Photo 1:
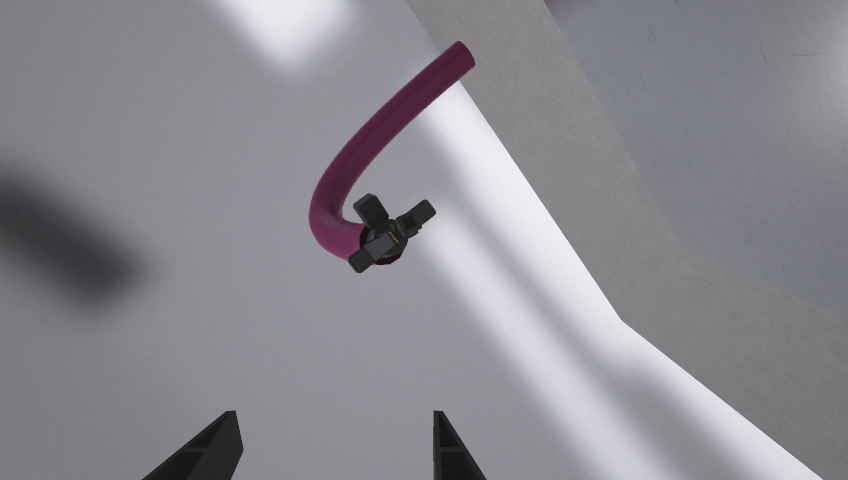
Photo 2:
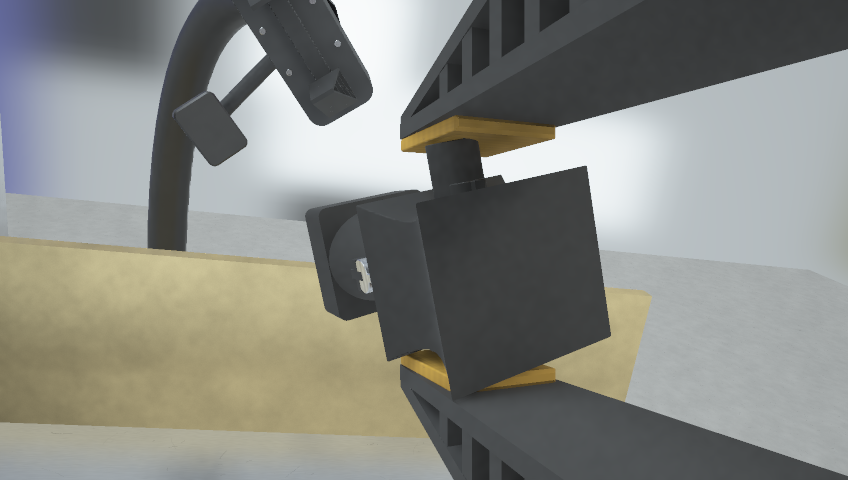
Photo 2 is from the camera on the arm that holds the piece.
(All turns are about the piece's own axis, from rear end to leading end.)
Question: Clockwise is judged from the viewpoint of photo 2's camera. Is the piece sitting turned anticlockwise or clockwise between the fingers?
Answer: anticlockwise

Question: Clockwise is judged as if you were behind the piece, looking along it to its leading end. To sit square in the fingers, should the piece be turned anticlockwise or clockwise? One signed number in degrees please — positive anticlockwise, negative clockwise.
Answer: -13

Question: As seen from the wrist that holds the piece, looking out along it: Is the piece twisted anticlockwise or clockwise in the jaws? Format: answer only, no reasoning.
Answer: anticlockwise

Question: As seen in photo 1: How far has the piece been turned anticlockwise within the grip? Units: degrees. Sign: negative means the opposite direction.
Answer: -13

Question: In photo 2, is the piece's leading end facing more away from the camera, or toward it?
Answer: away
